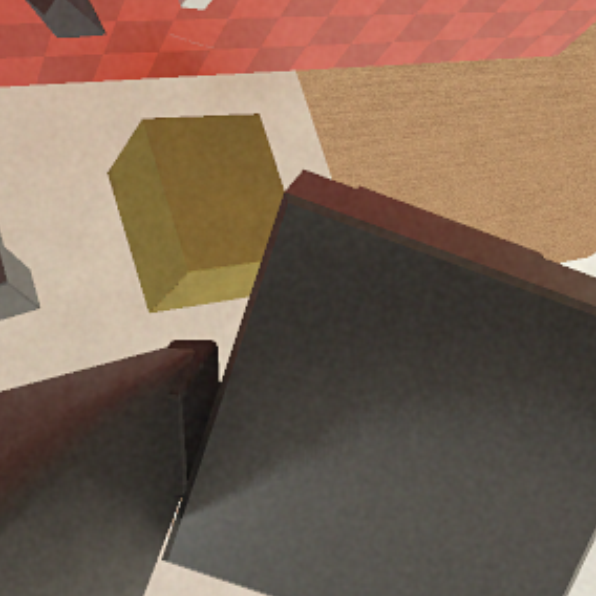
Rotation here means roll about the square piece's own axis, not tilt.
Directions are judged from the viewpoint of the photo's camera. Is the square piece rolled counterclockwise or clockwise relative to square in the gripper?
Clockwise

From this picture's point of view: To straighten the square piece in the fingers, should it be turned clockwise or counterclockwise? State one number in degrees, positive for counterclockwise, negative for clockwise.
20
